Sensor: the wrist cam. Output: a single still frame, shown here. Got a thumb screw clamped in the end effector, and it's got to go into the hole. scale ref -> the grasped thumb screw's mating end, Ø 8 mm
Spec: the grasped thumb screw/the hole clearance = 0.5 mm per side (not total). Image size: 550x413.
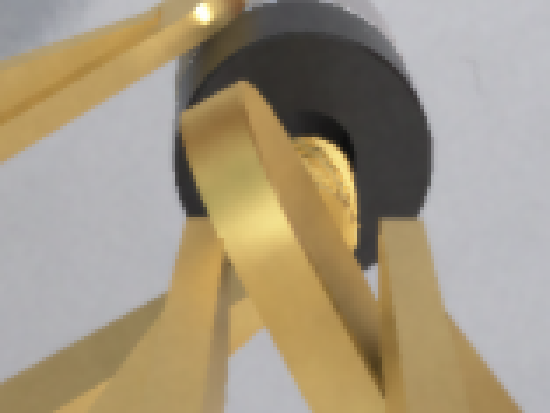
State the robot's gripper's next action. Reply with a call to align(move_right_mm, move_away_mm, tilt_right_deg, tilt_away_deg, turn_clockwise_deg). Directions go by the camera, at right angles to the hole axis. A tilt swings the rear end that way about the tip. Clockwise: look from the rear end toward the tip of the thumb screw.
align(0.1, 0.5, 3, 5, 0)
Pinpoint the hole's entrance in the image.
[304, 160]
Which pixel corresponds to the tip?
[307, 182]
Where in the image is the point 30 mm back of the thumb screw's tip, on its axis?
[303, 301]
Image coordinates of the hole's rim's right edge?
[354, 150]
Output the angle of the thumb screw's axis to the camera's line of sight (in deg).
15°
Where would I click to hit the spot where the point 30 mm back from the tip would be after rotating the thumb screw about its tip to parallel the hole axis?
[336, 338]
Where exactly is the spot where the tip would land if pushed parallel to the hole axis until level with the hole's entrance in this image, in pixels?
[302, 155]
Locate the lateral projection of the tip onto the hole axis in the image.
[309, 187]
